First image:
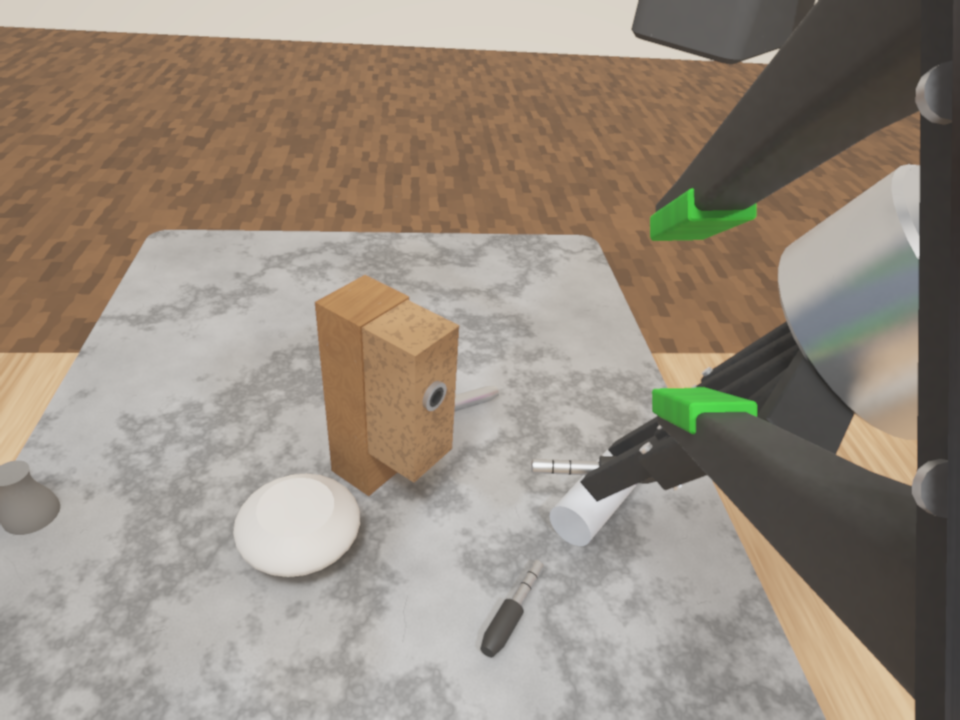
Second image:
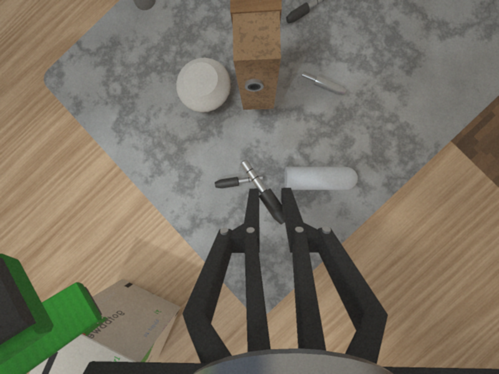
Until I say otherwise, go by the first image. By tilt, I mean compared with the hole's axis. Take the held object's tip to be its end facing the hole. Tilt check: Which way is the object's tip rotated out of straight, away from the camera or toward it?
The tip is rotated 19.6° toward the camera.

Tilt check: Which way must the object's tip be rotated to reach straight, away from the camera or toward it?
The tip must be rotated 19.6° away from the camera.

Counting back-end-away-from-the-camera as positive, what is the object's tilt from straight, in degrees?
19.6 degrees

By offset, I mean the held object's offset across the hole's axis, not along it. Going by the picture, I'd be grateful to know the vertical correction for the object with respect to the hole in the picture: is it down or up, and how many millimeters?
Up, 6 mm

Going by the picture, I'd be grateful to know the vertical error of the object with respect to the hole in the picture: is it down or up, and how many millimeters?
Down, 6 mm

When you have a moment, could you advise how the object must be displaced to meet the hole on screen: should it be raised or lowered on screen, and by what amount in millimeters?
Raised, 6 mm

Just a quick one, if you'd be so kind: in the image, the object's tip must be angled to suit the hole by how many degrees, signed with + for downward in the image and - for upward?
-27.3°

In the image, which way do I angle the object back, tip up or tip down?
Tip up

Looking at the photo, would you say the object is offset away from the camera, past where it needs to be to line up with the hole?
No

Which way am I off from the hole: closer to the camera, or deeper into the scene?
Closer to the camera.
